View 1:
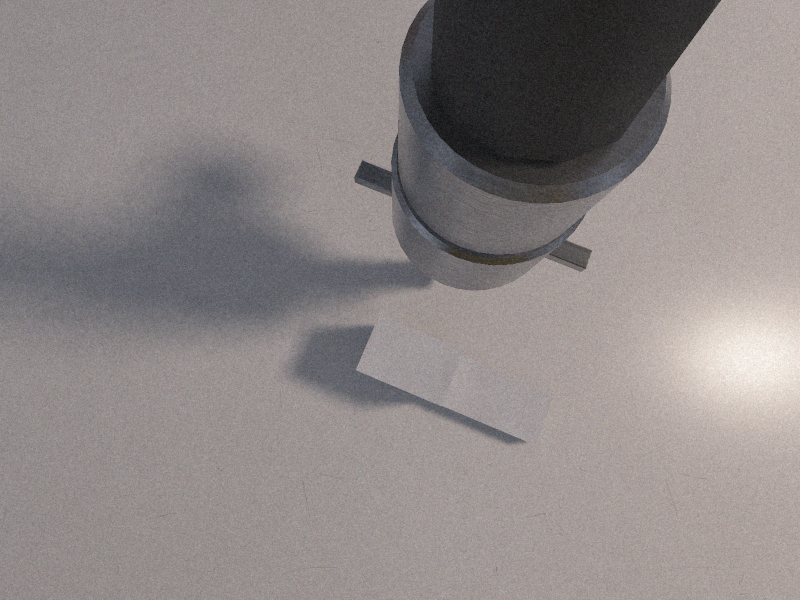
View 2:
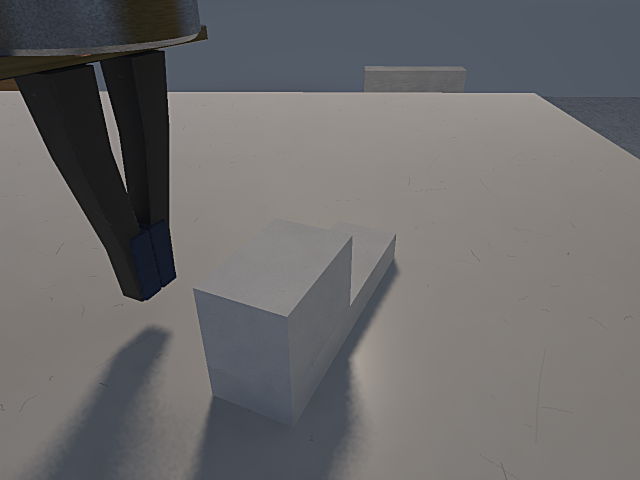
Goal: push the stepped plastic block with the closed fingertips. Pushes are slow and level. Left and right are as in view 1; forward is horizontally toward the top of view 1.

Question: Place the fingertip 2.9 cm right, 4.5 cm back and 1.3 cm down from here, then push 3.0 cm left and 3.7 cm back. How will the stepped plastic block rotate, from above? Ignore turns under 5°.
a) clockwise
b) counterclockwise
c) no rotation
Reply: a
